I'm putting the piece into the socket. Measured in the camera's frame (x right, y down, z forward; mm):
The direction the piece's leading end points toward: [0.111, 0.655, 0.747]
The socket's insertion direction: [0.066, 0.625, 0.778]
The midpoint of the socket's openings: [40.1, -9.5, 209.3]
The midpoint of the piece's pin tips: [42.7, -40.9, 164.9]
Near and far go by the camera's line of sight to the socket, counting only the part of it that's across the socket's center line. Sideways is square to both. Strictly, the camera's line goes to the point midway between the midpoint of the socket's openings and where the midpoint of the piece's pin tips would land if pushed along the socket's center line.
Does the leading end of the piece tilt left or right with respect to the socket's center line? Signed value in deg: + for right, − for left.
3
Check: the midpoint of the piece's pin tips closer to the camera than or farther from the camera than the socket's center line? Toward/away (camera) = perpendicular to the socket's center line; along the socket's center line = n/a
Closer
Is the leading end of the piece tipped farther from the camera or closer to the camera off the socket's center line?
Closer
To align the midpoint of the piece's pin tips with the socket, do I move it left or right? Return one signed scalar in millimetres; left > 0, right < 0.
7
